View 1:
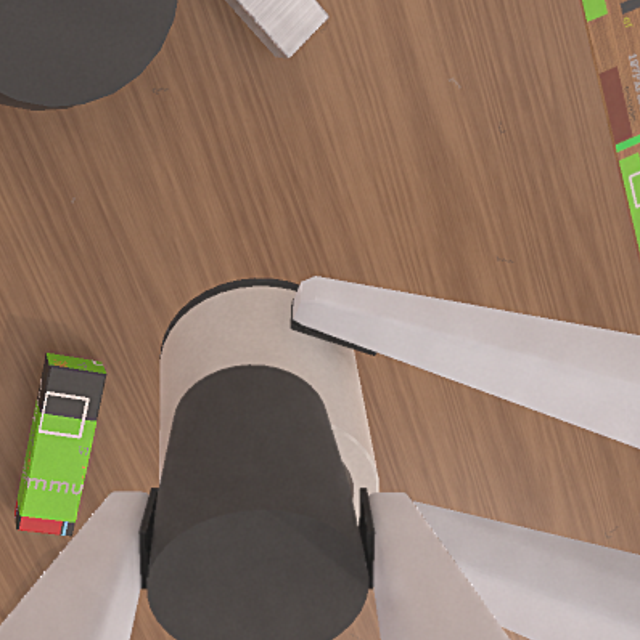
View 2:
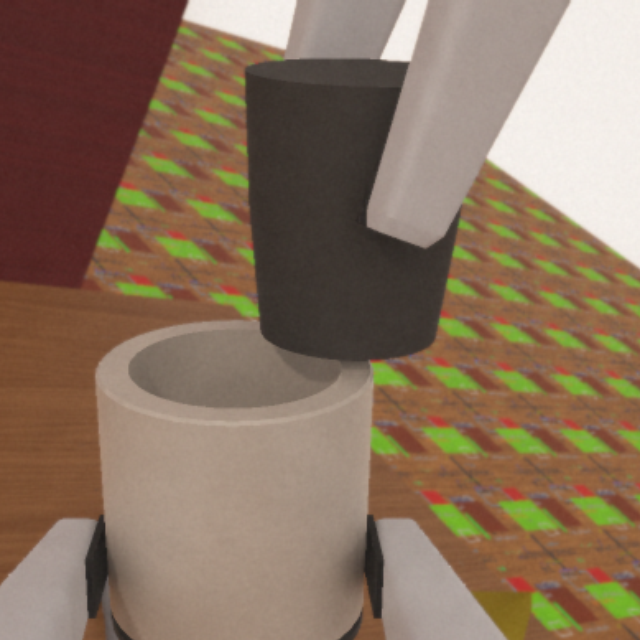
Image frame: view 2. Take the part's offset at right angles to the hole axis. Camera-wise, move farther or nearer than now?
Nearer
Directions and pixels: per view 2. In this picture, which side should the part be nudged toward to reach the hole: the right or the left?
It should be nudged toward the left.
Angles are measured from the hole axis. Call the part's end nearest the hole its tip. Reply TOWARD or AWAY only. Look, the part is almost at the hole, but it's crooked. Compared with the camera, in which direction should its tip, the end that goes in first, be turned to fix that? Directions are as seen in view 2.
AWAY
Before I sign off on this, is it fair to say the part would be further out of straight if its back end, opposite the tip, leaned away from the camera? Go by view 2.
Yes
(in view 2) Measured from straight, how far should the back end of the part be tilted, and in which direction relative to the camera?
2°, toward the camera
